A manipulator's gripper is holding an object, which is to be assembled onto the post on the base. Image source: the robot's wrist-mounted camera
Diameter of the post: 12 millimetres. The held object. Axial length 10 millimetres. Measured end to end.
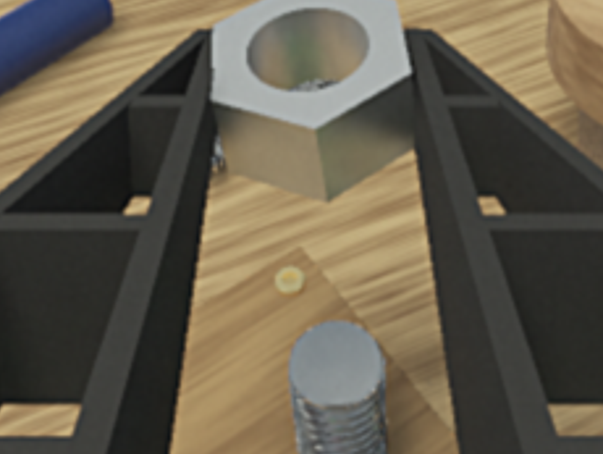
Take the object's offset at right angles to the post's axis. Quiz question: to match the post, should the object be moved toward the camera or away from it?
Toward it
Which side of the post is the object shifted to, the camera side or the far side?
The far side, 2.2 mm.
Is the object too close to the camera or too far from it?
Too far
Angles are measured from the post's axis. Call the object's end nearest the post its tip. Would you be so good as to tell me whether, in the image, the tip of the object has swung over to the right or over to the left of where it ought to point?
It has swung 4° over to the right.
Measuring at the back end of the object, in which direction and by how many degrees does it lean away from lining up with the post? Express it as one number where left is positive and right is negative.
+4°
